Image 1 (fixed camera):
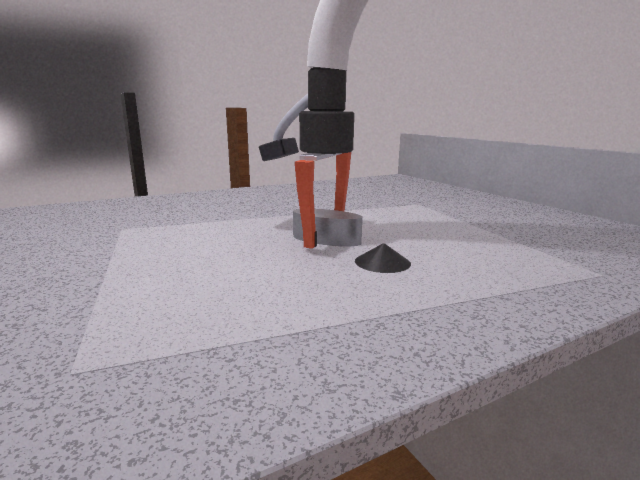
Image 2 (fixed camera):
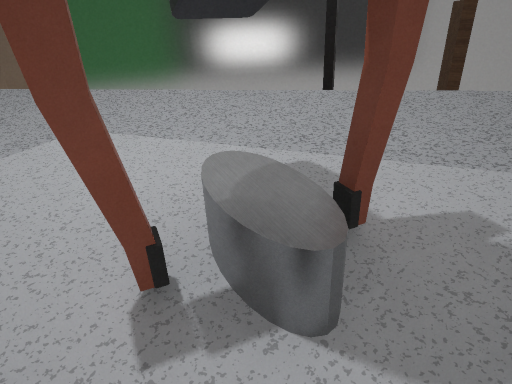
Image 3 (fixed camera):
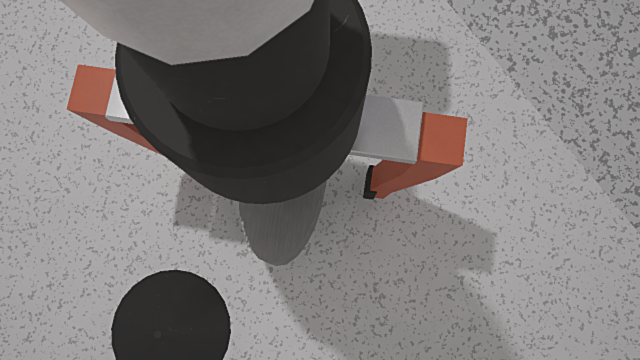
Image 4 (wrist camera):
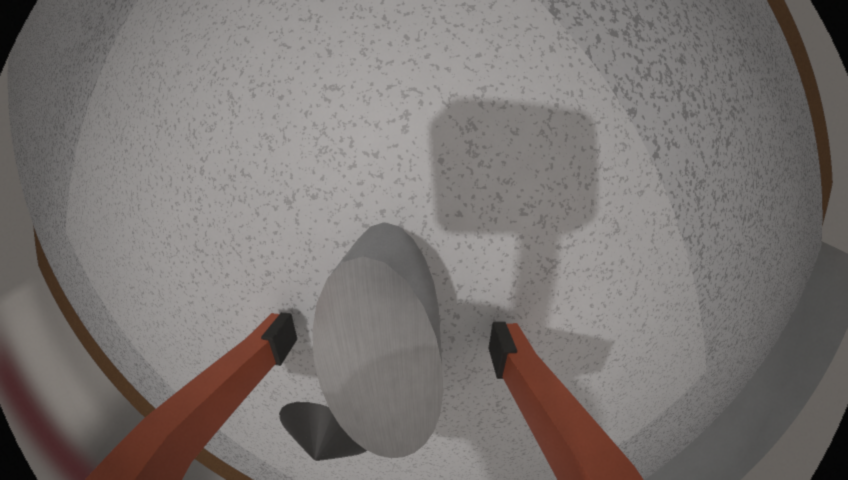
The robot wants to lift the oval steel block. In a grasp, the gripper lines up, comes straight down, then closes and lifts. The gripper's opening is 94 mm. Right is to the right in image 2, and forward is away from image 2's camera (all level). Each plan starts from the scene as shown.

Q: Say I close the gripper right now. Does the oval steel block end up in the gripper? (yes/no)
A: yes

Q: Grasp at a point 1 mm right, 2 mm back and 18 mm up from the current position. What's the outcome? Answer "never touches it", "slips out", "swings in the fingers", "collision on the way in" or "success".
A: success

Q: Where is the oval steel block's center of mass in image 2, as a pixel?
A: [262, 223]

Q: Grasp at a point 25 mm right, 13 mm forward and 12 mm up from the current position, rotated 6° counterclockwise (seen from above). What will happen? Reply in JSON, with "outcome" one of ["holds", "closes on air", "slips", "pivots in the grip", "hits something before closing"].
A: {"outcome": "hits something before closing"}

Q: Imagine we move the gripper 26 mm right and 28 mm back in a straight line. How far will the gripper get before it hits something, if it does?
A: All the way

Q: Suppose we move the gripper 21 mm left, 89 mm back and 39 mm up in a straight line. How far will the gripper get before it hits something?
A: About 46 mm

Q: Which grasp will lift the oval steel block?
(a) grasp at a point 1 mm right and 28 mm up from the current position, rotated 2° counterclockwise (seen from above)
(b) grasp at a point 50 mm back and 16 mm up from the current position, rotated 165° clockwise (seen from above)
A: (a)

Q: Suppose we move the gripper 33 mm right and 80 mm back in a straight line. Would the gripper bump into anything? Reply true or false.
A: true

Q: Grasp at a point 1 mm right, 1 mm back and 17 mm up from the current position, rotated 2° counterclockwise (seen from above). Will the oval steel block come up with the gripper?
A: Yes.

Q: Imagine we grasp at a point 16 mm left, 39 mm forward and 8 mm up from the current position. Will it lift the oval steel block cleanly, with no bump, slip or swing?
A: No

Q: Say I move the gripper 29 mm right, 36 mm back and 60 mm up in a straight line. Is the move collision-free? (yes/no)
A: yes

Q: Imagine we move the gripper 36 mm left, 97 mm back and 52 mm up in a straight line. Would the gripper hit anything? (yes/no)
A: yes

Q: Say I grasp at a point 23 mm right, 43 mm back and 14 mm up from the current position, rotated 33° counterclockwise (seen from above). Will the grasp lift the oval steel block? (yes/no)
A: no

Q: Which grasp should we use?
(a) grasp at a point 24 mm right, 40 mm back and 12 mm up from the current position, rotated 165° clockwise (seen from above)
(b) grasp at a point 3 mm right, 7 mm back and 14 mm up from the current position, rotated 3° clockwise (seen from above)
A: (b)
